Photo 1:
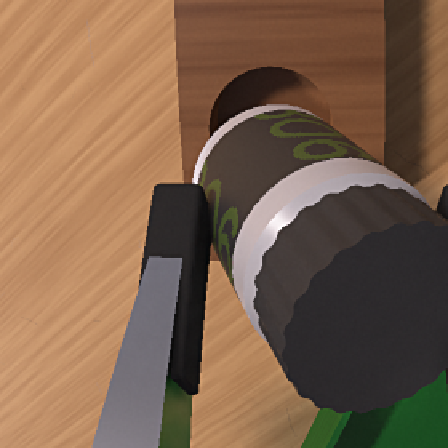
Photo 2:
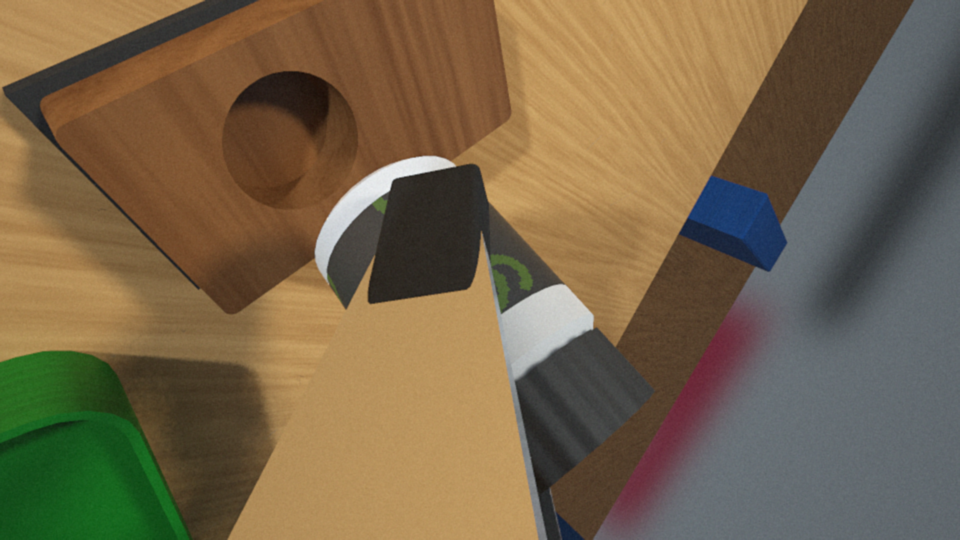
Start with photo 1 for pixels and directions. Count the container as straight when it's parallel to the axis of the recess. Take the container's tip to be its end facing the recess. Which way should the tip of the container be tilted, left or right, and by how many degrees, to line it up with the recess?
Right, 20 degrees
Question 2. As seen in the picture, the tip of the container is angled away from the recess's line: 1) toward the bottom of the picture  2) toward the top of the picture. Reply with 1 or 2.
2
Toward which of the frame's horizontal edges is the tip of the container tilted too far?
Toward the top edge
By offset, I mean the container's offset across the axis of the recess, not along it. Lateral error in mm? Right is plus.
1.2 mm
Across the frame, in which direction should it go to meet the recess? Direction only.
left
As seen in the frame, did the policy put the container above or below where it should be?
Below
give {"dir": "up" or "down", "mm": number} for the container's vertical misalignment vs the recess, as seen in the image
{"dir": "down", "mm": 2.2}
